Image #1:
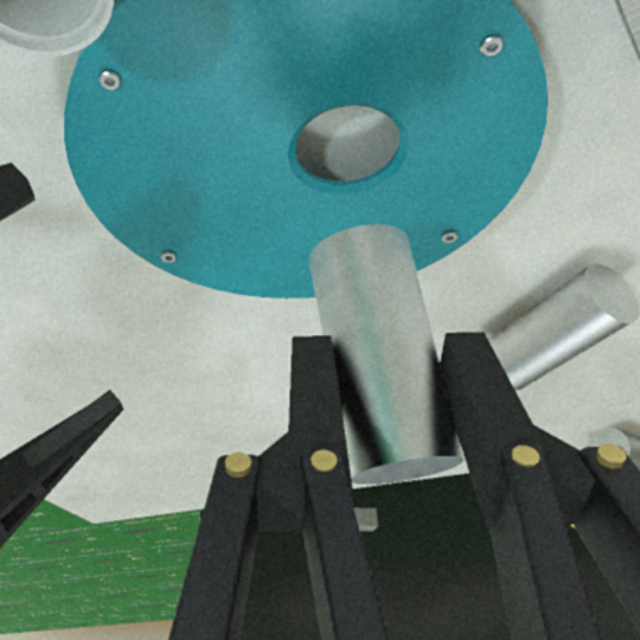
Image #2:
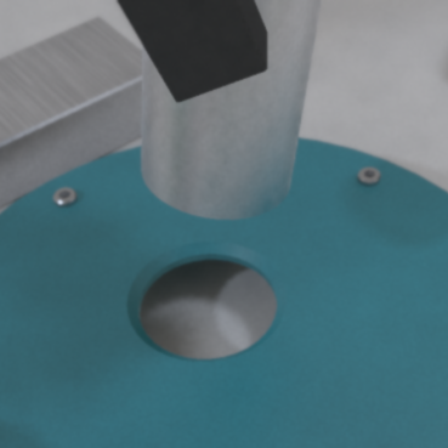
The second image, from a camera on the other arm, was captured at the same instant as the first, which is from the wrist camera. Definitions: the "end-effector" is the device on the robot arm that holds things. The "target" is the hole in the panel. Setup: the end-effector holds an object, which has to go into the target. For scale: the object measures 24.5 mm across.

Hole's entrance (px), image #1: (348,152)
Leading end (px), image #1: (358,252)
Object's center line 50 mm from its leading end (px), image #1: (402,452)
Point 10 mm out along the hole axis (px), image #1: (351,180)
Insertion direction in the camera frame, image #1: [-0.02, -0.86, 0.50]
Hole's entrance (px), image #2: (207,298)
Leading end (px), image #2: (216,173)
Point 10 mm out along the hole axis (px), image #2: (202,261)
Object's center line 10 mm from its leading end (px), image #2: (221,117)
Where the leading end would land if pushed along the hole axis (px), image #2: (228,296)
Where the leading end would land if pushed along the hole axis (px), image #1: (348,164)

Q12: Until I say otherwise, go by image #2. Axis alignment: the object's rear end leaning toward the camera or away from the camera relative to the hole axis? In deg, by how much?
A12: Away, 6 deg

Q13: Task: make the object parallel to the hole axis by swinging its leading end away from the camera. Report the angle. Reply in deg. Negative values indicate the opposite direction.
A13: +6

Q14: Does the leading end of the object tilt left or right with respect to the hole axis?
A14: Left

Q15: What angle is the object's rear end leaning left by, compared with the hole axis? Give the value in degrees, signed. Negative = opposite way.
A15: -9

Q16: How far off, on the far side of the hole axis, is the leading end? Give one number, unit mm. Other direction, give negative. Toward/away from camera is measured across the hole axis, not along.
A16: +0.1

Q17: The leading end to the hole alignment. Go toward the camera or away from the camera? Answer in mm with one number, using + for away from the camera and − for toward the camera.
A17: -0.1

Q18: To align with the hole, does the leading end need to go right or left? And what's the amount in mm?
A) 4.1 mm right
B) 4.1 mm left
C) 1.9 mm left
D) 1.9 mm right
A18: B

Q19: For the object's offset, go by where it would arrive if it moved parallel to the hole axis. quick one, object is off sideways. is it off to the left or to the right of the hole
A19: to the right

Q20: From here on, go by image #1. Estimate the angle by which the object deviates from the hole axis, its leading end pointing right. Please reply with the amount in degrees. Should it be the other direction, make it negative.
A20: -5

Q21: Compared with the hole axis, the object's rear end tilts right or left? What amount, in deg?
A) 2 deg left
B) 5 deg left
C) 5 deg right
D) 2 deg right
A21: C
